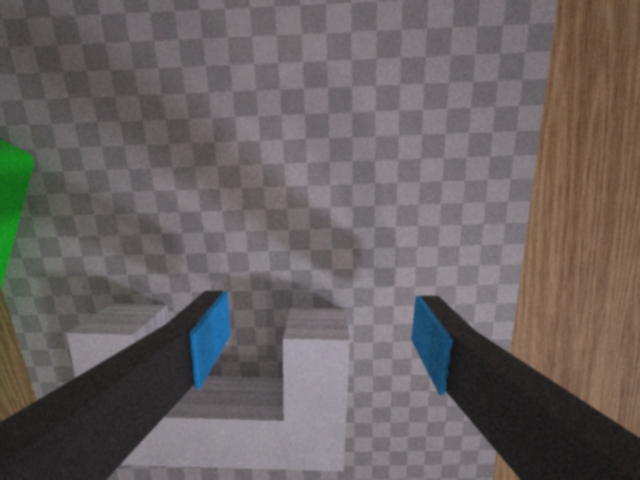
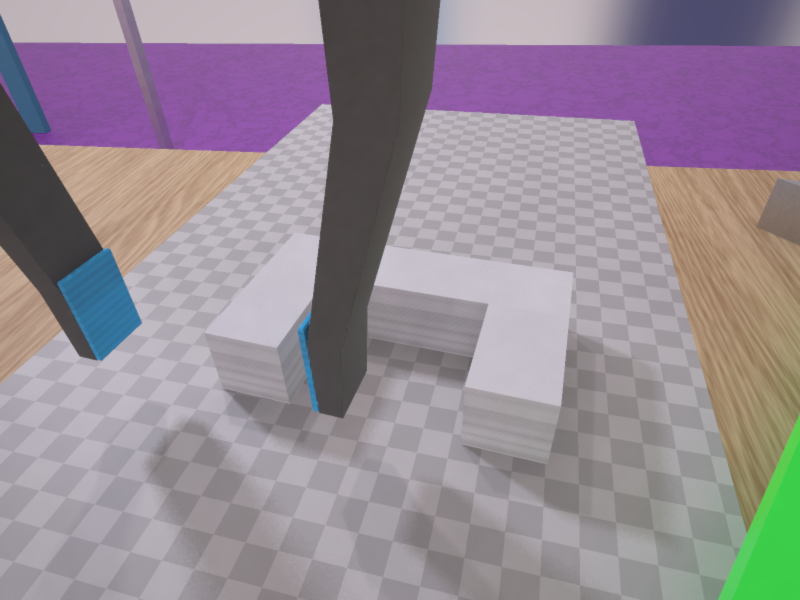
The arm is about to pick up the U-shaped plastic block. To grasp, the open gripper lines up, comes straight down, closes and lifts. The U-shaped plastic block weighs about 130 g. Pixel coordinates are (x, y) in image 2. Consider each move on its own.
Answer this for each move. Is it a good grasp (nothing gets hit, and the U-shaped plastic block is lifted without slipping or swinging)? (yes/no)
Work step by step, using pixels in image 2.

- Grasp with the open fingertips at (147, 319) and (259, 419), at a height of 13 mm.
Way in: clear.
The fingers overlap it by 14 mm from their tips.
They meet a corner or a slope.
That's too steep for friction to hold.
Answer: no

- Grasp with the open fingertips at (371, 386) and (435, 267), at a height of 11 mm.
Way in: clear.
The fingers overlap it by 16 mm from their tips.
Width at the pads: 26 mm
Once gripped, the pads press on it head-on.
Weight: about 130 g
Center of mass: (405, 319), 14 mm horizontally from the middle of where it's gripped
The pads can hold that.
Answer: yes

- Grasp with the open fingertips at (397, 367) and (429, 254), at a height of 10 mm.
Way in: clear.
The fingers overlap it by 17 mm from their tips.
Width at the pads: 28 mm
Once gripped, the pads press on it head-on.
Weight: about 130 g
Center of mass: (405, 319), 14 mm horizontally from the middle of where it's gripped
The pads can hold that.
Answer: yes

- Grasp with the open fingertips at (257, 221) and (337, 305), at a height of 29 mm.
Way in: clear.
Between the pads: nothing. They close 2 mm short of it.
Answer: no

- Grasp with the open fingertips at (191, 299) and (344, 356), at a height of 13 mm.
Way in: clear.
The fingers overlap it by 14 mm from their tips.
Width at the pads: 29 mm
Once gripped, the pads press on it head-on.
Weight: about 130 g
Center of mass: (405, 319), 49 mm horizontally from the middle of where it's gripped
The pads can hold that.
Answer: yes

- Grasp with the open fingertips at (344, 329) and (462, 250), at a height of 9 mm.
Way in: a finger hits the U-shaped plastic block at (323, 285).
Answer: no

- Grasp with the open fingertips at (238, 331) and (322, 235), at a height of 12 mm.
Way in: a finger hits the U-shaped plastic block at (232, 301).
Answer: no

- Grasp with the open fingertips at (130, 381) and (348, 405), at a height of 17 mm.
Way in: clear.
Between the pads: nothing. They close 2 mm to the side of it.
Answer: no
